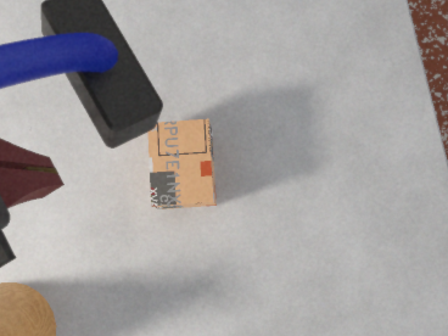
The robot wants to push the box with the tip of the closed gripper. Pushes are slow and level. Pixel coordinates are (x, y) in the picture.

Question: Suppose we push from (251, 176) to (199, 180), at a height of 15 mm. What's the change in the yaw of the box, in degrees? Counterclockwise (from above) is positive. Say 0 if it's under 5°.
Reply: -26
